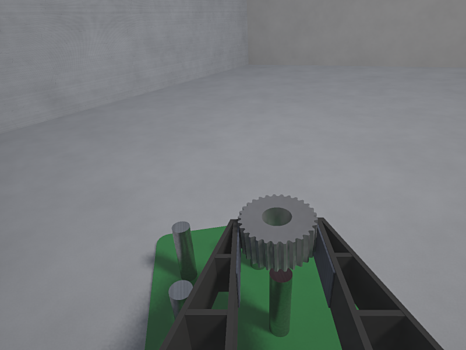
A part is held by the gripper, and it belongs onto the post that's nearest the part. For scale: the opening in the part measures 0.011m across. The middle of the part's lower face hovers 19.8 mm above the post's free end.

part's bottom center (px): [277, 242]
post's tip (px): [280, 273]
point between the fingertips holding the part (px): [276, 234]
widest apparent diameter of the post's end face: 24 px
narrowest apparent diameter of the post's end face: 18 px
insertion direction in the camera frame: [0.06, 0.88, 0.46]
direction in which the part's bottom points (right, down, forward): [0.11, 0.86, 0.50]
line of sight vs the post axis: 44°
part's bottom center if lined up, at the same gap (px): [282, 237]
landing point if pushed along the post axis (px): [276, 278]
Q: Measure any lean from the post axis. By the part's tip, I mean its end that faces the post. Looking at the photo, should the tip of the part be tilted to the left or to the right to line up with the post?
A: To the left.
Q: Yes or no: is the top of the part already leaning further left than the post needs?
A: yes
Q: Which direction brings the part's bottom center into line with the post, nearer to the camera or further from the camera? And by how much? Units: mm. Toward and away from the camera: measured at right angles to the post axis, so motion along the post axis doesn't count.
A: further, 3.2 mm
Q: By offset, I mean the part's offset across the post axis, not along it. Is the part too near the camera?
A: Yes
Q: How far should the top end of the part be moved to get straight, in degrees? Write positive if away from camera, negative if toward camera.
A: +3°
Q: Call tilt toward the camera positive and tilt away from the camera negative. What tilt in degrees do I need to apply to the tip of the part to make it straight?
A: +3°
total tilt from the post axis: 3°
